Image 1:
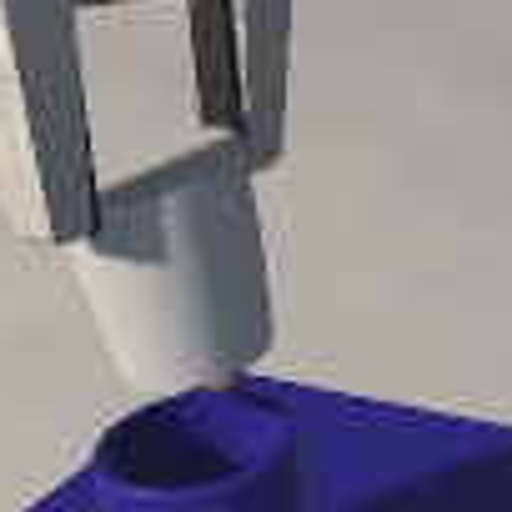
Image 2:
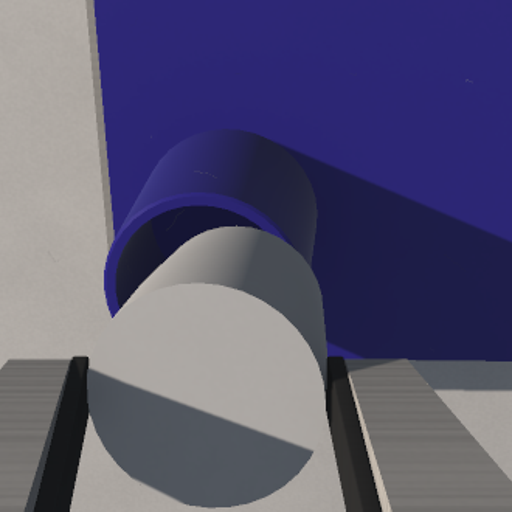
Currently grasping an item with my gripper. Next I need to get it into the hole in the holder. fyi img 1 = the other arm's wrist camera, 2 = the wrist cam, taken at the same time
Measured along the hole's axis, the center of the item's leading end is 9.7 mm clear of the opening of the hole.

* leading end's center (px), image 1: [196, 352]
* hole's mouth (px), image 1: [193, 439]
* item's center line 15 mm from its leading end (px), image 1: [169, 250]
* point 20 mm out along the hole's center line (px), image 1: [167, 305]
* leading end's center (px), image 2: [238, 306]
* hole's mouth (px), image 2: [203, 289]
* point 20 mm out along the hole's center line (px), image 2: [180, 358]
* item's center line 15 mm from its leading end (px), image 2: [221, 353]
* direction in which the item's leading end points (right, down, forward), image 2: [0.16, -0.22, 0.96]
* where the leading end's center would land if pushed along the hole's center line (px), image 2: [247, 275]
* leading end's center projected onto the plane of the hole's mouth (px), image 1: [208, 415]
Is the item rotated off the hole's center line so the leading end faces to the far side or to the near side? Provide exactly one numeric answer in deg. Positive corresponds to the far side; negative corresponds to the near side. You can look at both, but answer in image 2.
4
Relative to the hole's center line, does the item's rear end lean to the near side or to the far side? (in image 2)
near side
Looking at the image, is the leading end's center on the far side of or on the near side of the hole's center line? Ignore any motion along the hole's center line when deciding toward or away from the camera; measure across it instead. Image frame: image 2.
near side
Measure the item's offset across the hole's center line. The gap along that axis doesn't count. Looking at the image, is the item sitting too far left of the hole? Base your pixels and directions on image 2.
No
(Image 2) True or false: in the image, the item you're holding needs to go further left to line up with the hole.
True
